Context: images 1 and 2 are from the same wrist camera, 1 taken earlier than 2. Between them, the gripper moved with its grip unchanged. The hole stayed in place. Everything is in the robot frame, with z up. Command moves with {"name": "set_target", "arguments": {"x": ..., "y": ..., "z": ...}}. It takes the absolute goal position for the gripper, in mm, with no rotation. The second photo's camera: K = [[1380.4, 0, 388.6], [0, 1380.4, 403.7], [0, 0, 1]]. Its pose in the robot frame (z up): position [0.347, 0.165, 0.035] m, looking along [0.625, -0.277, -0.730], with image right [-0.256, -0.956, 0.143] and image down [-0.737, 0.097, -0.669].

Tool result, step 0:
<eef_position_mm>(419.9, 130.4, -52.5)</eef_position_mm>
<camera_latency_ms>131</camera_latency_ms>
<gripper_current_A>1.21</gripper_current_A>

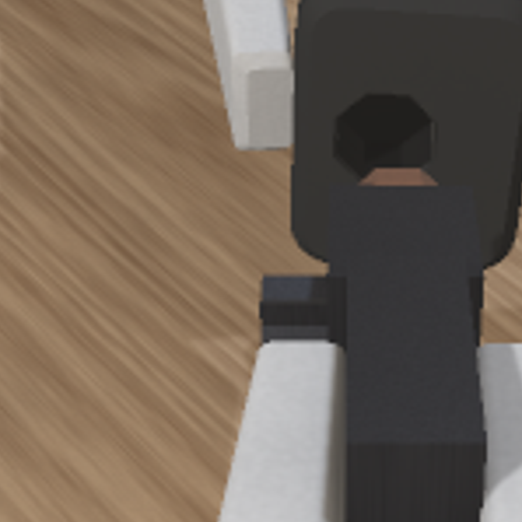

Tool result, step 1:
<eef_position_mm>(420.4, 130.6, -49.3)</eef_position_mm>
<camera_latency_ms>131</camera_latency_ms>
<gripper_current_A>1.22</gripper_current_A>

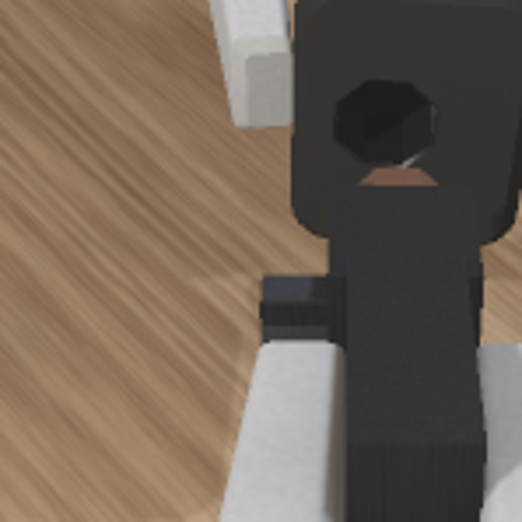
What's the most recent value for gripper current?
1.22 A
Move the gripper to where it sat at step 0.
{"name": "set_target", "arguments": {"x": 419.9, "y": 130.4, "z": -52.5}}
